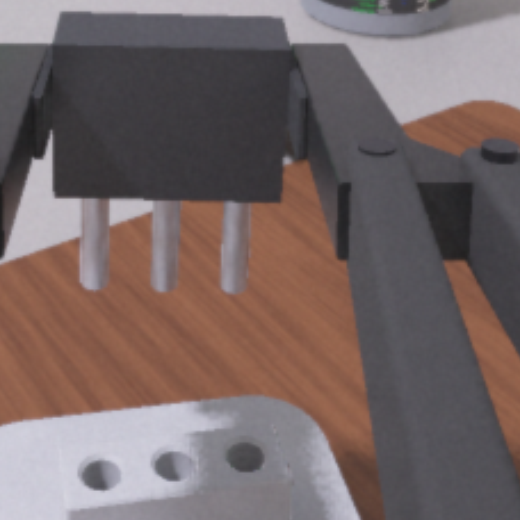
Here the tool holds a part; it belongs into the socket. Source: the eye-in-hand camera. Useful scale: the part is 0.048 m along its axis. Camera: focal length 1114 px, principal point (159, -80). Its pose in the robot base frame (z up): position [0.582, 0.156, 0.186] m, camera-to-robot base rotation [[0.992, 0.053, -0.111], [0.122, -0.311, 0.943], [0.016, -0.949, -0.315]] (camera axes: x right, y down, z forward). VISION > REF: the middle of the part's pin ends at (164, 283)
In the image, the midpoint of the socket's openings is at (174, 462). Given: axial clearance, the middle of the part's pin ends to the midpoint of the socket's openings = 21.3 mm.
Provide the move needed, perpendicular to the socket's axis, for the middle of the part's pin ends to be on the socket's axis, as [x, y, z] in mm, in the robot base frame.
[4.1, -17.6, 0.0]
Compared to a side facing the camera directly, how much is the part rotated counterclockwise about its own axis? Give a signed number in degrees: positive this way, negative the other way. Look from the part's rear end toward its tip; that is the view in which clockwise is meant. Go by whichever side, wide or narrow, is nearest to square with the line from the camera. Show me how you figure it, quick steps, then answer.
Across its tip, its midline runs from (82, 281) to (246, 285)
Square to the camera, that would run from (82, 280) to (246, 286)
So it's rolled about 1° counterclockwise
So: 1
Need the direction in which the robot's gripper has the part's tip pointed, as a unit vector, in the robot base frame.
[-0.01, -0.01, -1.00]
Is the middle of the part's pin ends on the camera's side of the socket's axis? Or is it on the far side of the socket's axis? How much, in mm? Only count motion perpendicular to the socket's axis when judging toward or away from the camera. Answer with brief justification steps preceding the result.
Tip at (164, 283), socket at (174, 462)
Gap along the axis ≈ 21.3 mm
Pushed straight in, it lands at (162, 384)
Its miss has a component of 77.7 px away from the camera
Scale that way ≈ 4.33 px/mm
Offset = 77.7 / 4.33 = 17.9 mm
So: 17.9 mm to the far side
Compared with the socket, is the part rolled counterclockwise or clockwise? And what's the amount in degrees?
11° clockwise
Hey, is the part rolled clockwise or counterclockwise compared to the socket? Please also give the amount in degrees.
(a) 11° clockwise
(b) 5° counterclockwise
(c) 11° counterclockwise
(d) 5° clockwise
a
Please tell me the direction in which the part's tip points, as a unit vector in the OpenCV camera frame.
[-0.02, 0.95, 0.30]
